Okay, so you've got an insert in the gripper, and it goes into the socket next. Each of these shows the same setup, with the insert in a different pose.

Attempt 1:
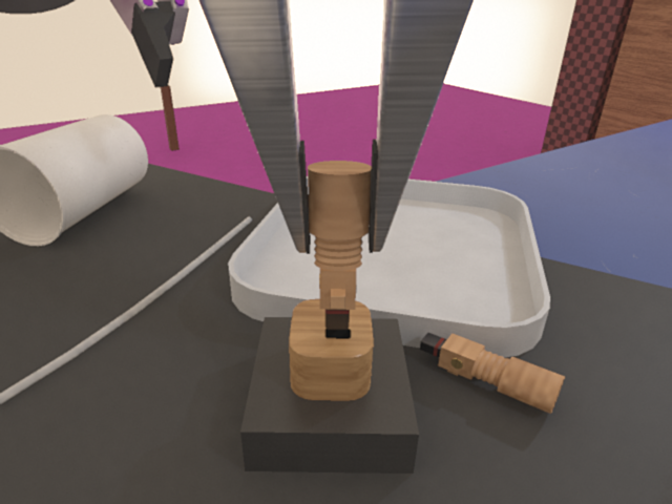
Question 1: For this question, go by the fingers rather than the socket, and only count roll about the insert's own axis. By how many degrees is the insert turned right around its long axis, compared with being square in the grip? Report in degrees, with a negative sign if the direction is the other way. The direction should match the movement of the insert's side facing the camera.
0
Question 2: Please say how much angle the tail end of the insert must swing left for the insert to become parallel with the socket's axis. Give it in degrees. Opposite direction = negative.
0
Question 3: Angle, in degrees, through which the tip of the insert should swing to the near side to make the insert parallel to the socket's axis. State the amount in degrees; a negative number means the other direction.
0
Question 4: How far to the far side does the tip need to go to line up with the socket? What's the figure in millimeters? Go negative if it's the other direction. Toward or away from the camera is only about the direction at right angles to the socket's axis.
0
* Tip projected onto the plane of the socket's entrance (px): (336, 333)

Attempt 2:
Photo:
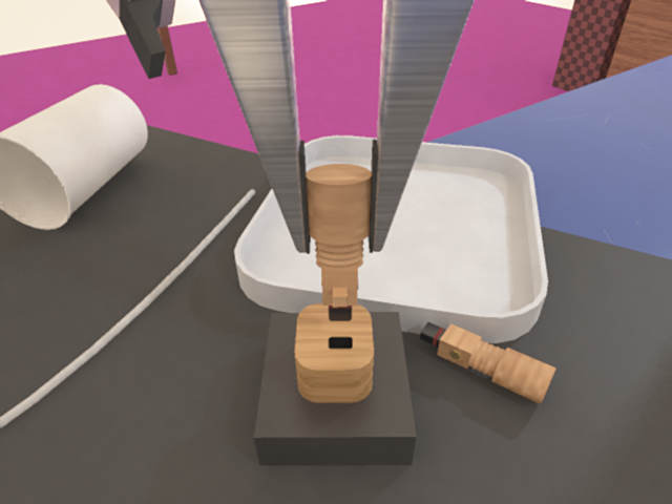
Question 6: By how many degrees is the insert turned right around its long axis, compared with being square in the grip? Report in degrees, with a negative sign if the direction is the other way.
0
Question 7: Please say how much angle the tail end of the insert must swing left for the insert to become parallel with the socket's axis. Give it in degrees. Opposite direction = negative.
0
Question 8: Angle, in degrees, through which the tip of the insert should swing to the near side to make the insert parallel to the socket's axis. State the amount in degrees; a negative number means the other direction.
0
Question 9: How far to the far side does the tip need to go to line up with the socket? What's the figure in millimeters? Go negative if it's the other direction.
0
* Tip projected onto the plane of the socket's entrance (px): (340, 342)

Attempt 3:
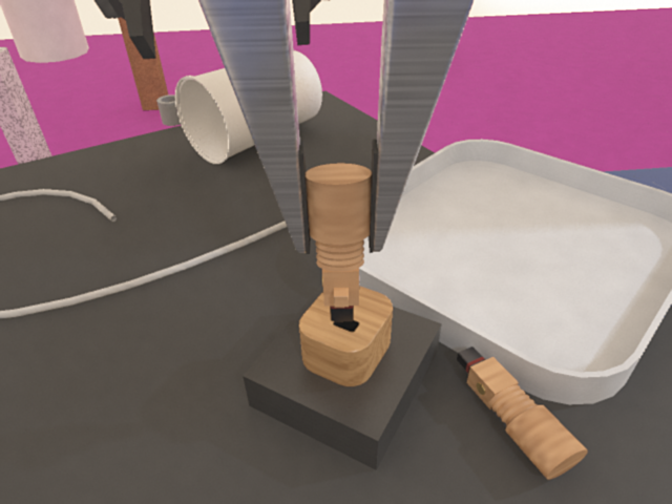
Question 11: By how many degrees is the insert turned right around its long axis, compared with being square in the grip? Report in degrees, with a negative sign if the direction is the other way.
0
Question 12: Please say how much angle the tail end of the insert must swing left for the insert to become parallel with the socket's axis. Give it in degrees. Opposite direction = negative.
0
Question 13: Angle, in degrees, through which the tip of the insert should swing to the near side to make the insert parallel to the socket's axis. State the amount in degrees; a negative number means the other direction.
0
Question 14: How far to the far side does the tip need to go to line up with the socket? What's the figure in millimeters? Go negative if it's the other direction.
+5
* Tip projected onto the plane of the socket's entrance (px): (342, 333)

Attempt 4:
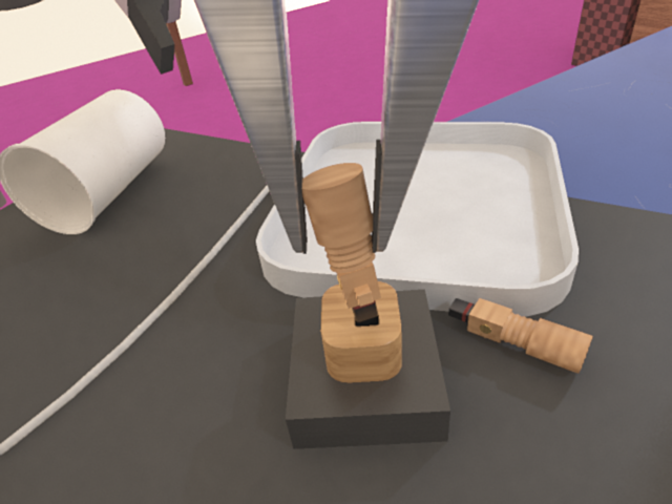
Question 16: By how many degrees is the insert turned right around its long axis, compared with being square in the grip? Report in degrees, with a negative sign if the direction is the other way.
+14
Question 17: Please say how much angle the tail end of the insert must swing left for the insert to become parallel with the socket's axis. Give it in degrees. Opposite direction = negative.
-7
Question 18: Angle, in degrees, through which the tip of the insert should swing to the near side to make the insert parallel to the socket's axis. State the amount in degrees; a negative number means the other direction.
0
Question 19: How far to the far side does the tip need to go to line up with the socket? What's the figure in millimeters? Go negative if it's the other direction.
+3
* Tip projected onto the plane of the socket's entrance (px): (366, 326)

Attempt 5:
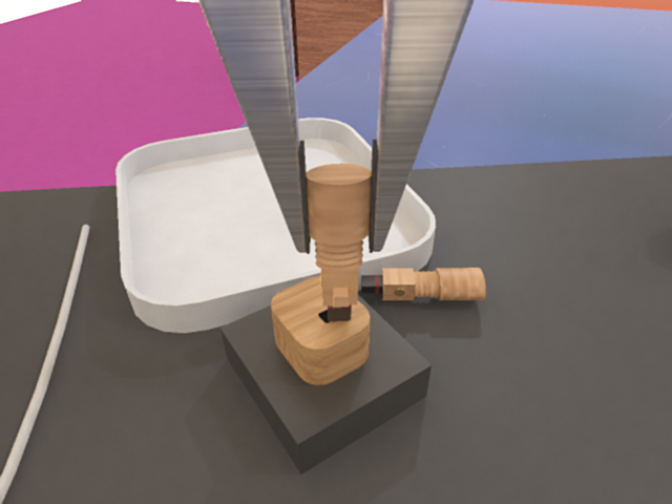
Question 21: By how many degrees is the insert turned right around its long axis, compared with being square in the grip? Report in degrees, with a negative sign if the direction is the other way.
+3
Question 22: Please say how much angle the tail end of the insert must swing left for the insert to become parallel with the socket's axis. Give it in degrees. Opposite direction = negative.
0
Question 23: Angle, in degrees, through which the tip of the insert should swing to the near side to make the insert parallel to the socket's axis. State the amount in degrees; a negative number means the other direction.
0
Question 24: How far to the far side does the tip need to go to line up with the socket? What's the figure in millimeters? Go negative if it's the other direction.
+3
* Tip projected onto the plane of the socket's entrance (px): (339, 319)

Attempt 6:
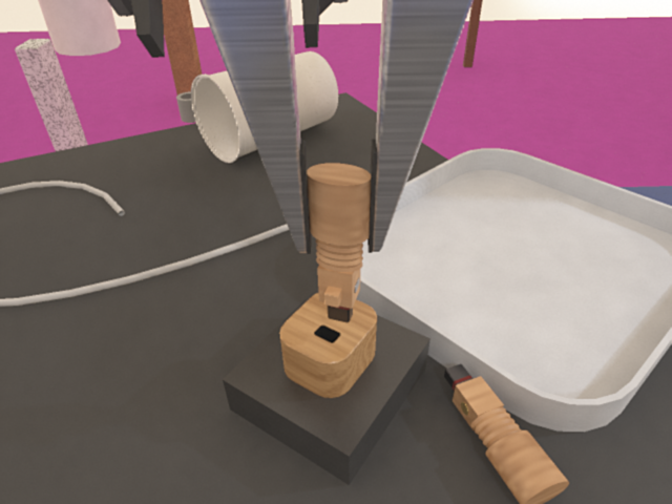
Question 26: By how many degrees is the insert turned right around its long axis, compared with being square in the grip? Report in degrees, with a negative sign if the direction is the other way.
-18
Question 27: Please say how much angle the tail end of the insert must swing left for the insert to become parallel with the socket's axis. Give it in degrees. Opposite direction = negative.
0
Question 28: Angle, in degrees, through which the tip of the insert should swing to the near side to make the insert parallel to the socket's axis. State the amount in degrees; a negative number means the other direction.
0
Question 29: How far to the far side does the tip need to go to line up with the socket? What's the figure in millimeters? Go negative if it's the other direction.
0
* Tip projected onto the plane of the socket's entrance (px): (340, 334)

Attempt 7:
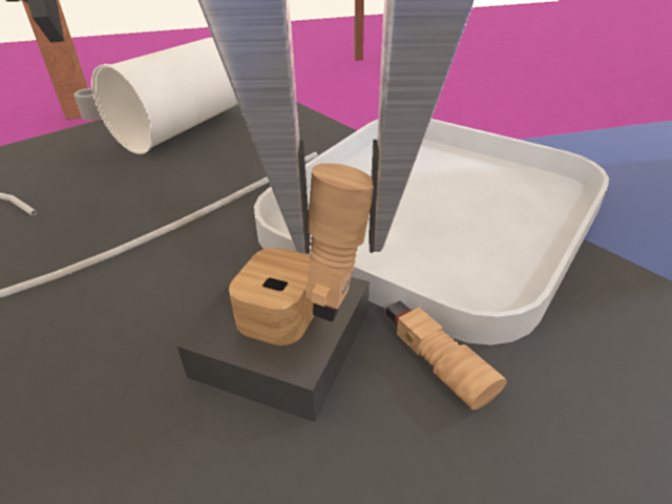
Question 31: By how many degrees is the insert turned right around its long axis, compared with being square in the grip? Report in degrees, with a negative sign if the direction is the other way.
-22
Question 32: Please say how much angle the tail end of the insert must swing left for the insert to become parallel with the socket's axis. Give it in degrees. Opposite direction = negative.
+7
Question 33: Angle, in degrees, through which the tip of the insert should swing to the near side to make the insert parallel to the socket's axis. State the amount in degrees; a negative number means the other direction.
+3
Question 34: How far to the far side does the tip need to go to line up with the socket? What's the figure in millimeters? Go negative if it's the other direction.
+19
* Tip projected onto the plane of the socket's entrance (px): (324, 315)

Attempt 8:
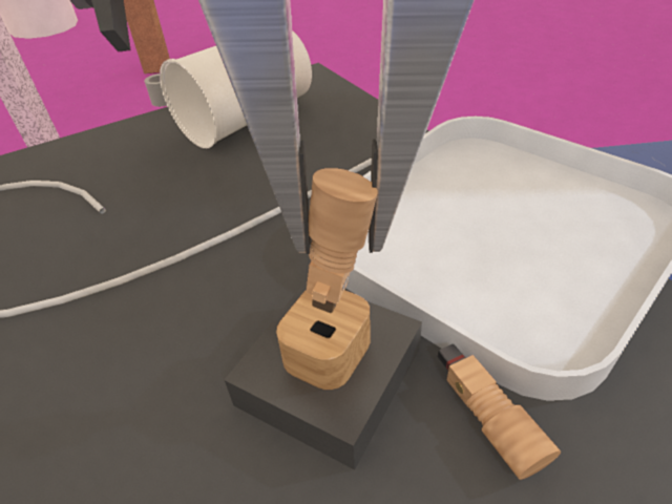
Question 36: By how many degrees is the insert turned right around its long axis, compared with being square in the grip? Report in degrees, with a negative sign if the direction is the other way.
-21
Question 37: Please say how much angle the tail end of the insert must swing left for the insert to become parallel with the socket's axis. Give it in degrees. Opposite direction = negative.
+9
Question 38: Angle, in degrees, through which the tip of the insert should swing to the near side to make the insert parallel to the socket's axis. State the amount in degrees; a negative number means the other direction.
+6
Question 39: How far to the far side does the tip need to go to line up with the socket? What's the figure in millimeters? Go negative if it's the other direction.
-2
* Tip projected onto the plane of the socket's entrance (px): (326, 325)
